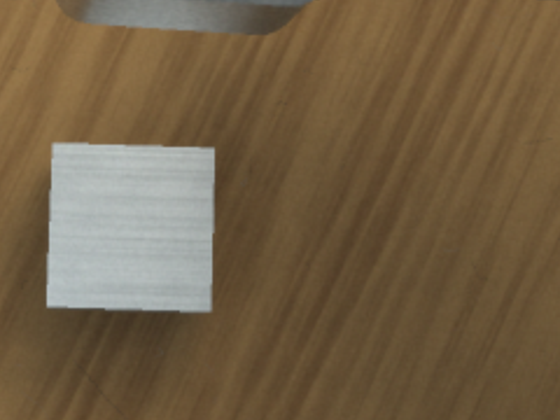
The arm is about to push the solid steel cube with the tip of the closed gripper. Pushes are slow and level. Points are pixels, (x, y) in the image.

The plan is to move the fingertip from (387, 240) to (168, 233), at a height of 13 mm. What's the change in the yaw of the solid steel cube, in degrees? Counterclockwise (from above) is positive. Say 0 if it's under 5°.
0
